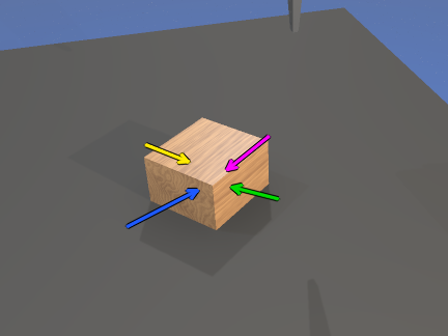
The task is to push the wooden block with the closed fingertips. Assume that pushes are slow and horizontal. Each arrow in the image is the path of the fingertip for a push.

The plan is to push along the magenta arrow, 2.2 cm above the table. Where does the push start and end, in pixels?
From (268, 136) to (227, 169)

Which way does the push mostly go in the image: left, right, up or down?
left

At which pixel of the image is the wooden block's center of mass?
(208, 171)

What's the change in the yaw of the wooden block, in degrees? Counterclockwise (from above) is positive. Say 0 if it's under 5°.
-22
